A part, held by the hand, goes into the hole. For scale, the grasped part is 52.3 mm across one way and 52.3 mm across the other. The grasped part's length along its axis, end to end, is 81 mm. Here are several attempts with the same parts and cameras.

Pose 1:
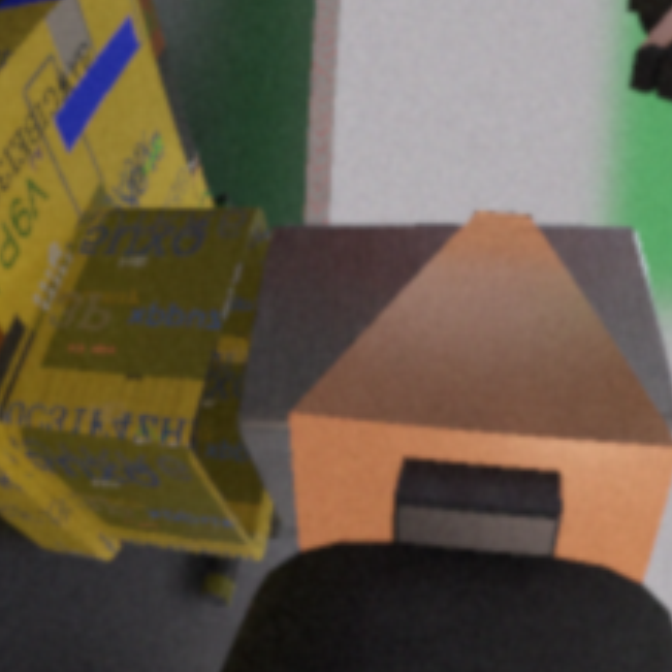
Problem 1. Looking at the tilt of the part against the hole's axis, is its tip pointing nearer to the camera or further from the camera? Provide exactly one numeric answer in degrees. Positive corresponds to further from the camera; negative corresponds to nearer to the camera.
-3.2

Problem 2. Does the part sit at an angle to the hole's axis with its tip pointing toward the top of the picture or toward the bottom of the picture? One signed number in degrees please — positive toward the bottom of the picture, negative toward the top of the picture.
3.3

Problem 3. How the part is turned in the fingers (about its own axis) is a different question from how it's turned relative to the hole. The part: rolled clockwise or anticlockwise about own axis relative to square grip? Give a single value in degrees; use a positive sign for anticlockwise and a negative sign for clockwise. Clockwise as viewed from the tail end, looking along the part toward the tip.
28.5

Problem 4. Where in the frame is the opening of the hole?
(257, 393)

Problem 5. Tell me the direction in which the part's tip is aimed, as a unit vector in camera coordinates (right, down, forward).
[-1.00, 0.00, 0.00]

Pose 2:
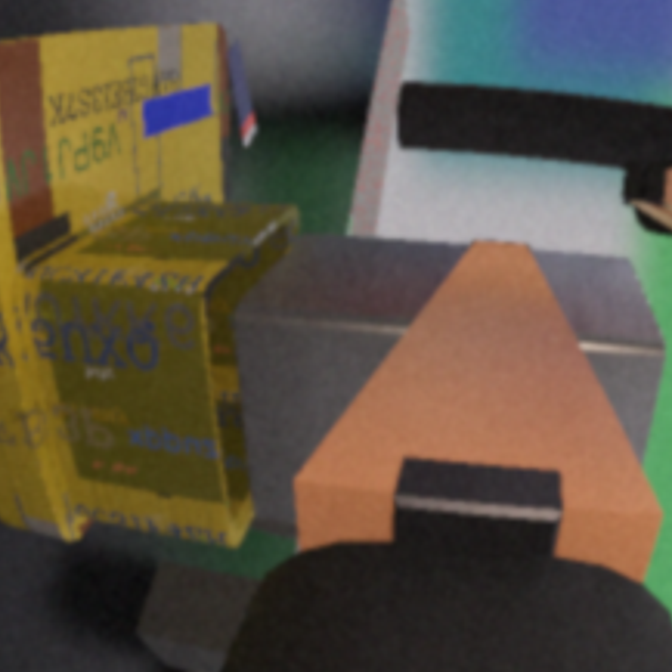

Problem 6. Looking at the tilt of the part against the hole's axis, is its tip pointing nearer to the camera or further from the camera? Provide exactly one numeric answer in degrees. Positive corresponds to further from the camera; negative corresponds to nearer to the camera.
0.0

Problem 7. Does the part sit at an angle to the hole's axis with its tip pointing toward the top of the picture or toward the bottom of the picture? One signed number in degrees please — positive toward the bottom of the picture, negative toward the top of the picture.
0.0

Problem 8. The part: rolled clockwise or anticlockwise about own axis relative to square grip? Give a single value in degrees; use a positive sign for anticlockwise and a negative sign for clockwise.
0.0

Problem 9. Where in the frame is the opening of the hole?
(265, 366)

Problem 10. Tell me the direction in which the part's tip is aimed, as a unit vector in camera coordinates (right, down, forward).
[-0.99, -0.08, 0.10]

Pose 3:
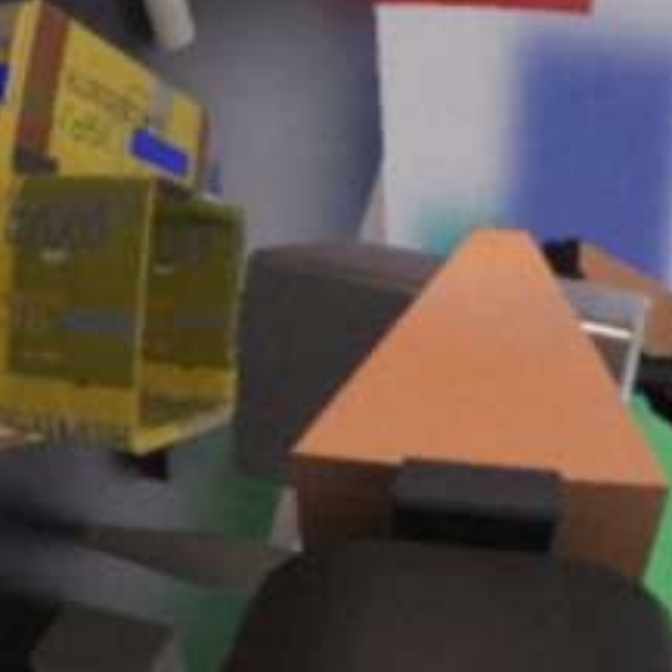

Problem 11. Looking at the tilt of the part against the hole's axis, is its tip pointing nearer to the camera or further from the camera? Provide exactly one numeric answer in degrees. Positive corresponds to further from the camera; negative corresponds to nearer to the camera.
13.2

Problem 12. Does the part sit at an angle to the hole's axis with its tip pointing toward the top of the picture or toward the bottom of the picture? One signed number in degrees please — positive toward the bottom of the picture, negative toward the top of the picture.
-7.7

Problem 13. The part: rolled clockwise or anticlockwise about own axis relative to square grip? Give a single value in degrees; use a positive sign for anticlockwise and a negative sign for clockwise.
-13.2

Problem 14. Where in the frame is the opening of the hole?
(196, 315)

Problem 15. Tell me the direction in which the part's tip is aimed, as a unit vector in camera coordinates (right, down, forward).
[-0.92, -0.21, 0.33]

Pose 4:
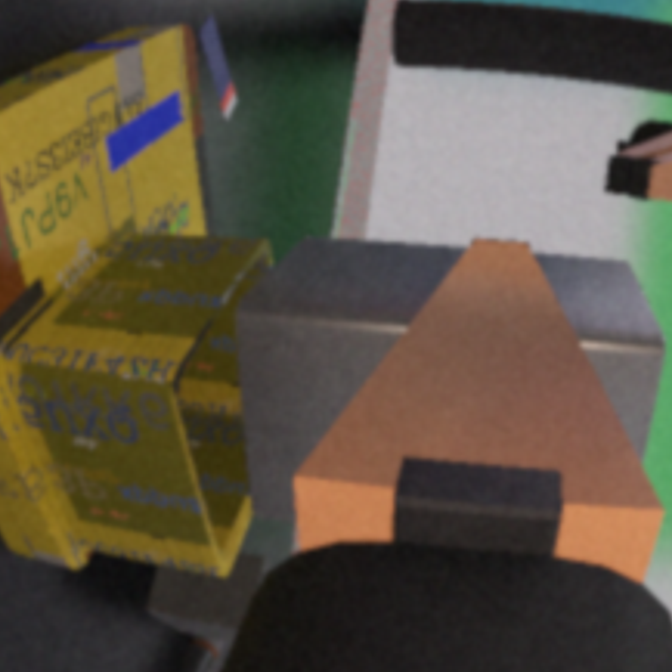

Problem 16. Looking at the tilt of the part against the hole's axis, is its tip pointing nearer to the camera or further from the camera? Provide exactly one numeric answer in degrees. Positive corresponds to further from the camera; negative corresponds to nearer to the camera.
0.0

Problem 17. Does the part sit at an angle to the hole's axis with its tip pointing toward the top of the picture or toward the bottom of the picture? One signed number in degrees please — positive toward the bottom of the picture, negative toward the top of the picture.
0.0

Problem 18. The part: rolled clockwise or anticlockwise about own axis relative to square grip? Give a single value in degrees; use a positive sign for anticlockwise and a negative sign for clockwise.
-1.9

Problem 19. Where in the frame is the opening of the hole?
(243, 405)

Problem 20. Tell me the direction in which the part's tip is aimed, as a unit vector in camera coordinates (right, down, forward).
[-0.99, -0.08, 0.10]
